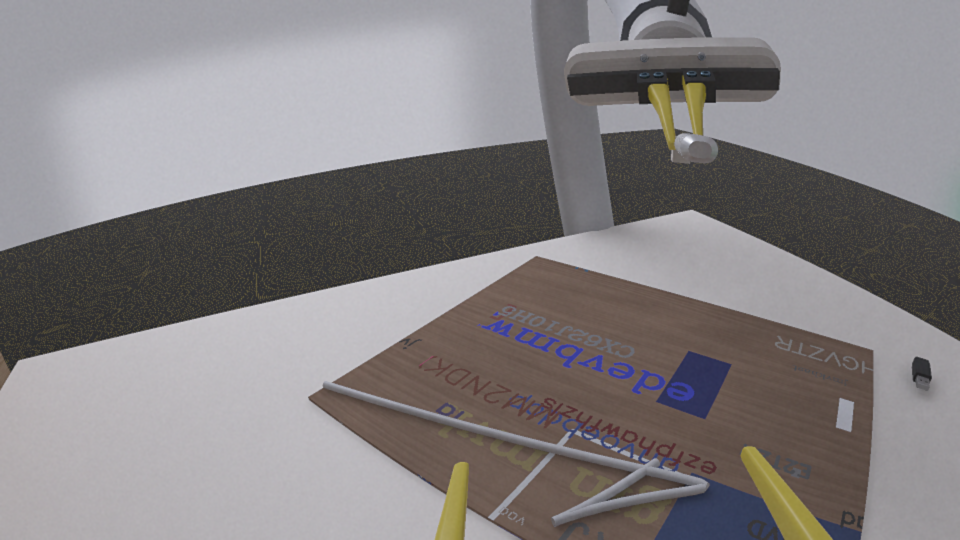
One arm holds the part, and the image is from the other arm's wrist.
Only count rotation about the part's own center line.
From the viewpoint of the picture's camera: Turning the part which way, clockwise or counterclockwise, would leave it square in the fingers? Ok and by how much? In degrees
6.3° counterclockwise
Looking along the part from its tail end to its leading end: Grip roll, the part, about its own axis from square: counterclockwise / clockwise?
counterclockwise
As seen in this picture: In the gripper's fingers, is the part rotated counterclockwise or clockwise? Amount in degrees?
6.3° clockwise
